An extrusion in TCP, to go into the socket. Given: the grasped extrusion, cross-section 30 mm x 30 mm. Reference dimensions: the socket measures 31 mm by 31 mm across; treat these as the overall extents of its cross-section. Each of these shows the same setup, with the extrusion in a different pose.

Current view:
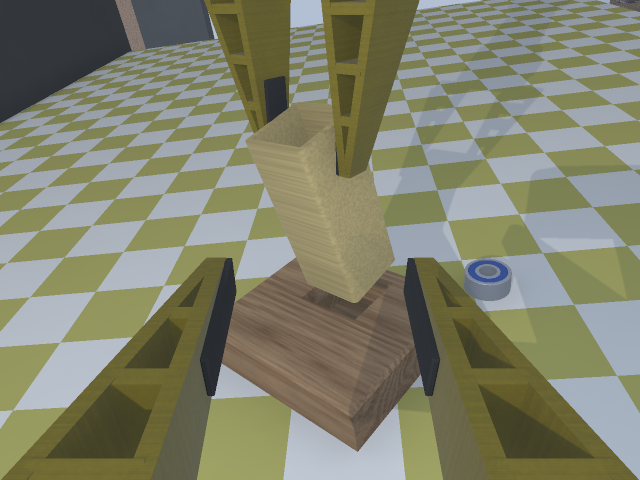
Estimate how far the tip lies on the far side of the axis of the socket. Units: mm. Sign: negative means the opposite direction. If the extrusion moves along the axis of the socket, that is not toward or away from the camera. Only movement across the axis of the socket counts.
-6
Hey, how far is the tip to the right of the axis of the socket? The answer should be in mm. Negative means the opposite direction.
2
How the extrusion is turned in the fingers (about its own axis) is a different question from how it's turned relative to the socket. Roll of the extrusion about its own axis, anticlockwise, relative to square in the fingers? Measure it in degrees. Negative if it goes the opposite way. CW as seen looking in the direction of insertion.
-3
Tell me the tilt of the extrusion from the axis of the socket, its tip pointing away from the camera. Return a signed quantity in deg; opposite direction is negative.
6
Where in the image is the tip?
(350, 270)
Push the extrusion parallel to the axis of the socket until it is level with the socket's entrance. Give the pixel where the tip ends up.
(354, 297)

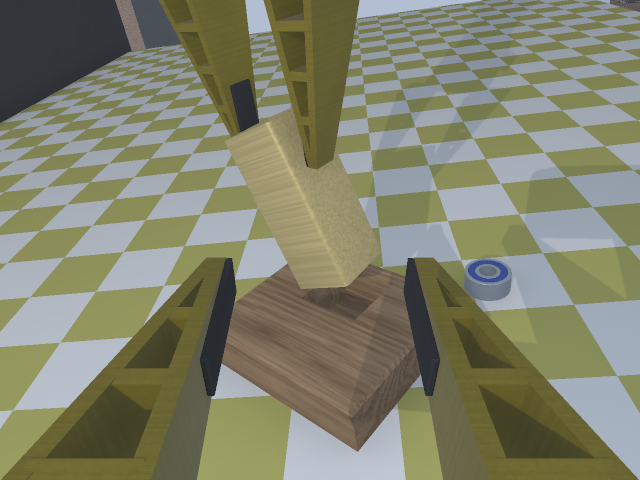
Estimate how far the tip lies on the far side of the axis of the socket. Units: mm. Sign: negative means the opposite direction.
-2
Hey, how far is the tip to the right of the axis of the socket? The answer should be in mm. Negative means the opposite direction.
-2
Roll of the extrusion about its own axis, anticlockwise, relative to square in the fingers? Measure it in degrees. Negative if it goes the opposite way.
5
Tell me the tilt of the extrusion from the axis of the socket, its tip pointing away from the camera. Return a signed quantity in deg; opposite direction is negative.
-13
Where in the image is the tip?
(340, 269)
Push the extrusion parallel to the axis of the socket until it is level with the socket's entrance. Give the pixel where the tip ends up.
(344, 293)

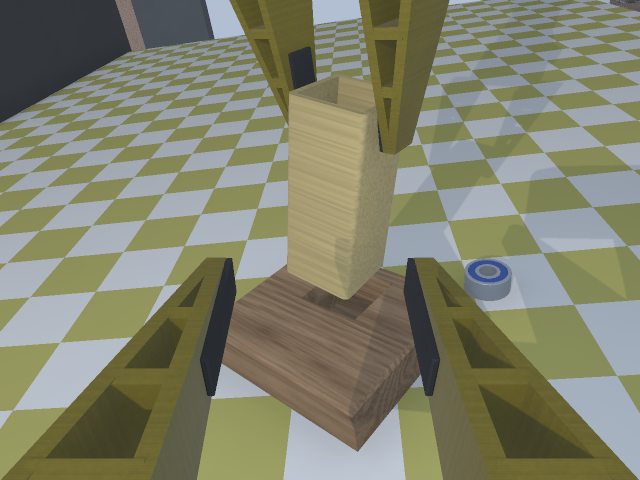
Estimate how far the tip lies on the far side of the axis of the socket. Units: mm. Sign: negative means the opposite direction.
-17
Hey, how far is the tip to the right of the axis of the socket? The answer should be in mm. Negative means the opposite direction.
-4
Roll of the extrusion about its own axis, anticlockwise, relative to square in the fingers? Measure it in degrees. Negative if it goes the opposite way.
6
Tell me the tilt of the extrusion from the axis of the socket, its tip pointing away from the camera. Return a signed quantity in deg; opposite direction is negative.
3
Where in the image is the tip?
(335, 267)
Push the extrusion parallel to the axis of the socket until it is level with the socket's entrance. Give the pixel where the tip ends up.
(342, 314)
